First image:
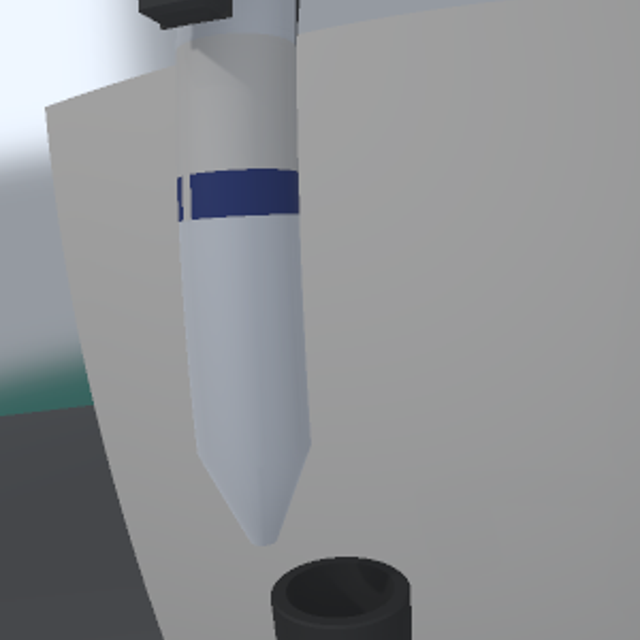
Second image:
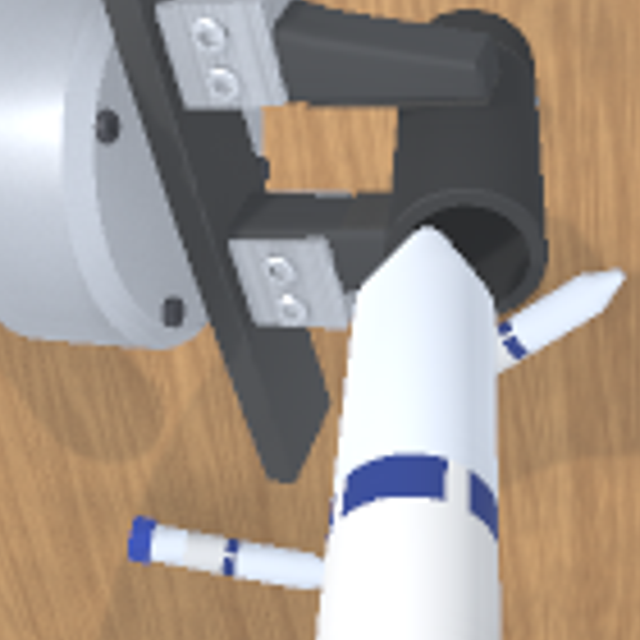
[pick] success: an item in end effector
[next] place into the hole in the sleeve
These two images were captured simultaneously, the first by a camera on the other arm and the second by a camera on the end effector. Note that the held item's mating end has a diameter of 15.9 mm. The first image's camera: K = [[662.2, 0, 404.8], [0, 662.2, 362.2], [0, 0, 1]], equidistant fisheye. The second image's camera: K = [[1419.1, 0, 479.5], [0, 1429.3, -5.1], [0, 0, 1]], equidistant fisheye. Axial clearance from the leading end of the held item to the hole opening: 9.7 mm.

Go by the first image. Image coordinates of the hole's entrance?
x=340, y=588

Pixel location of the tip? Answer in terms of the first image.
x=264, y=539

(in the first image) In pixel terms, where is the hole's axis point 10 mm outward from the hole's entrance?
x=335, y=530

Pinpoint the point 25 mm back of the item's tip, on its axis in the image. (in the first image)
x=247, y=370

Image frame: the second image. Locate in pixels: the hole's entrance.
x=466, y=258

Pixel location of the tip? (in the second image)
x=428, y=241

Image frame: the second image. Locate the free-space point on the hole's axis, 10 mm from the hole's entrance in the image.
x=465, y=305

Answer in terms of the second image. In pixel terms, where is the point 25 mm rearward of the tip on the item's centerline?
x=421, y=376

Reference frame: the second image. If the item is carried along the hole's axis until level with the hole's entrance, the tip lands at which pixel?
x=430, y=196

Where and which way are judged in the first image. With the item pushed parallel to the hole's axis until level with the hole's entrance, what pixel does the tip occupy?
x=271, y=596

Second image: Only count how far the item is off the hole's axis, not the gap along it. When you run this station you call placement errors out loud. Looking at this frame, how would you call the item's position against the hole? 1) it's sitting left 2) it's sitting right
1

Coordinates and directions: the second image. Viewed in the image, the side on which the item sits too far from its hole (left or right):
Left

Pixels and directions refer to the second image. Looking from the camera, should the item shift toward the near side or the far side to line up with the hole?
Far side

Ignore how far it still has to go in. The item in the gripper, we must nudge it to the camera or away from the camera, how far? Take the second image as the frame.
Away from the camera, 9.5 mm.
